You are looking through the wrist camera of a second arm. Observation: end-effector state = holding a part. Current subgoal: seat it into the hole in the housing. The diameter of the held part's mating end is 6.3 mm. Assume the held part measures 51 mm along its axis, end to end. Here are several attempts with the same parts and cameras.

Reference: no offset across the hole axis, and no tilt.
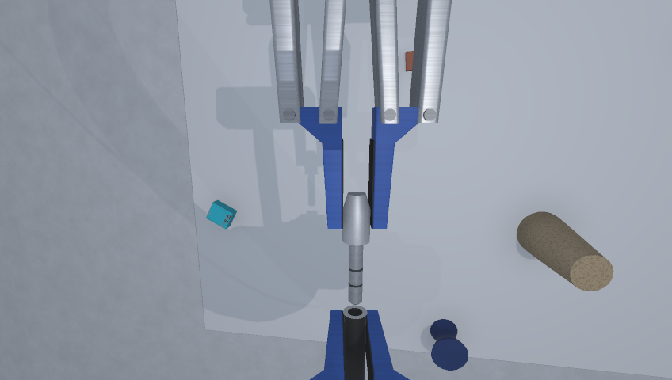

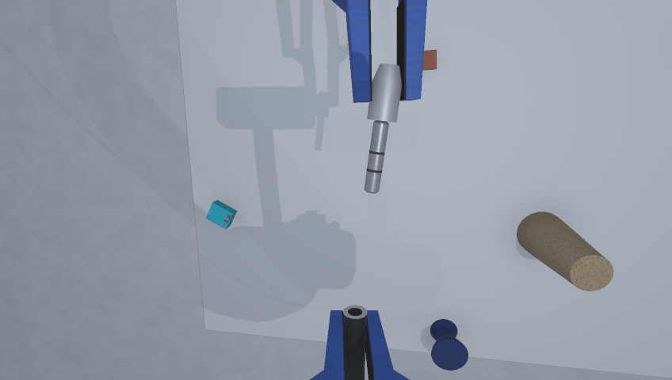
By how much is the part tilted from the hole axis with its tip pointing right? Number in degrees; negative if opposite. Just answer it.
-7
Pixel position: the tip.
(371, 192)
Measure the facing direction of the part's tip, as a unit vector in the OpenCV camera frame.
[-0.12, 0.97, 0.22]
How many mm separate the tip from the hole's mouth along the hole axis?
57.0 mm

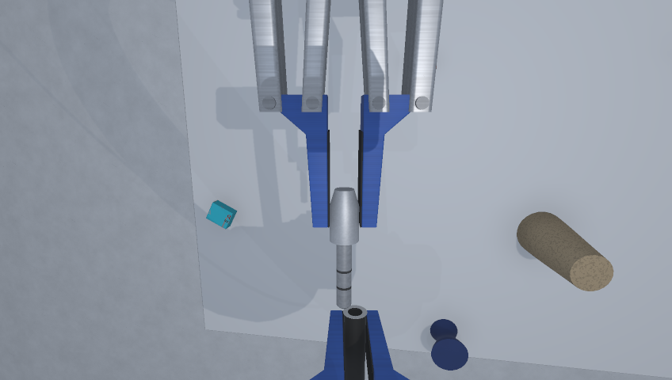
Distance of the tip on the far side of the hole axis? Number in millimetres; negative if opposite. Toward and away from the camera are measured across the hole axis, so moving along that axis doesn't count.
-10.2
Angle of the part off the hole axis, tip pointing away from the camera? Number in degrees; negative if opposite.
0
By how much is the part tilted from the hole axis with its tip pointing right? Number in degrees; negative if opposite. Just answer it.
0
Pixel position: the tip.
(343, 306)
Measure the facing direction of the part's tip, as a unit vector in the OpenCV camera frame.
[0.00, 0.98, 0.22]
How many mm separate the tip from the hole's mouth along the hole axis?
9.1 mm

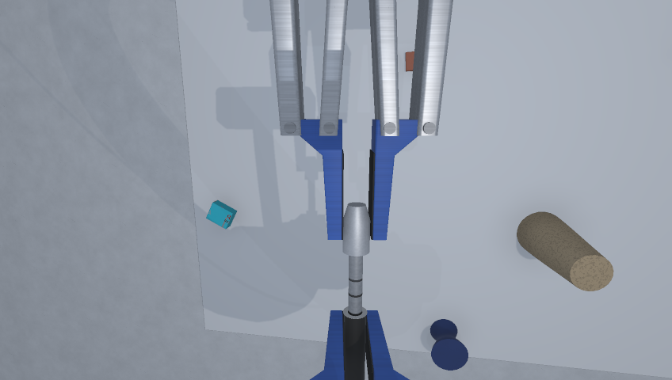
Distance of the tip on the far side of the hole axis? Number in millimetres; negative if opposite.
0.0
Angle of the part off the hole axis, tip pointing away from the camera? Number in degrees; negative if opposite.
0
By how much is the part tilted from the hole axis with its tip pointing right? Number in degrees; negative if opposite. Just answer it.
0
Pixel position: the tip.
(355, 311)
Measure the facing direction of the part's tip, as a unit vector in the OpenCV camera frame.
[0.00, 0.98, 0.22]
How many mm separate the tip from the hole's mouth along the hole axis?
0.2 mm

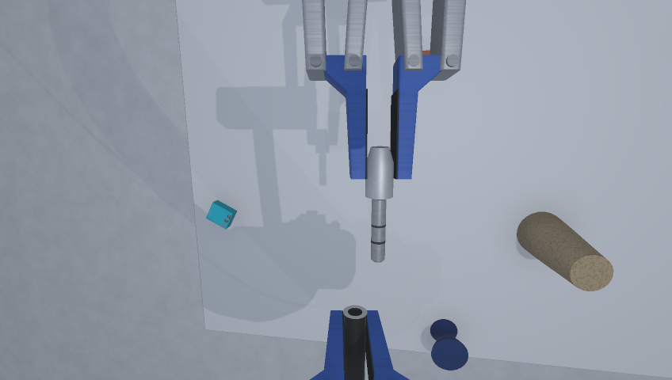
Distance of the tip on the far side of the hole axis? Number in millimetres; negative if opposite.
3.3
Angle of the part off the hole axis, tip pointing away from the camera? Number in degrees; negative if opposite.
0
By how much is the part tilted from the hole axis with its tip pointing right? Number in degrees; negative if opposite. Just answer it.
0
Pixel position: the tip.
(377, 260)
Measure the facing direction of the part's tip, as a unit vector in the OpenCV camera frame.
[0.01, 0.98, 0.22]
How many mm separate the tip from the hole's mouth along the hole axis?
24.5 mm
